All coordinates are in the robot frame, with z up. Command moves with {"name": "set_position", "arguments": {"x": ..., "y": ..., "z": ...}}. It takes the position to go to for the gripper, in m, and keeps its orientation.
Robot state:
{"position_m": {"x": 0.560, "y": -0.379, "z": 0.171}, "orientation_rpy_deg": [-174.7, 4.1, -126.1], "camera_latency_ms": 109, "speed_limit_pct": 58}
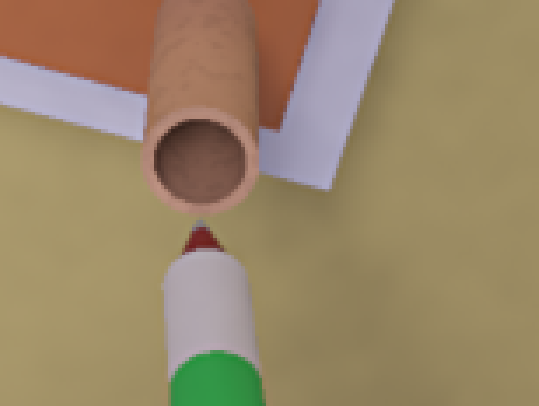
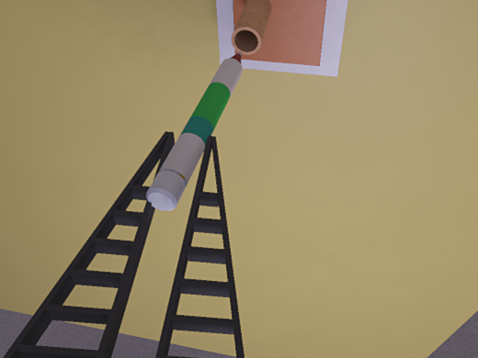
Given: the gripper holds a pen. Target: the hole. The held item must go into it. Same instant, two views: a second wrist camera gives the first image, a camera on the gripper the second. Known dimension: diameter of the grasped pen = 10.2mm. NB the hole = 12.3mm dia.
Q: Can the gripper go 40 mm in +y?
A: {"name": "set_position", "arguments": {"x": 0.560, "y": -0.339, "z": 0.171}}
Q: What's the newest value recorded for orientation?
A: [-174.7, 4.1, -126.1]
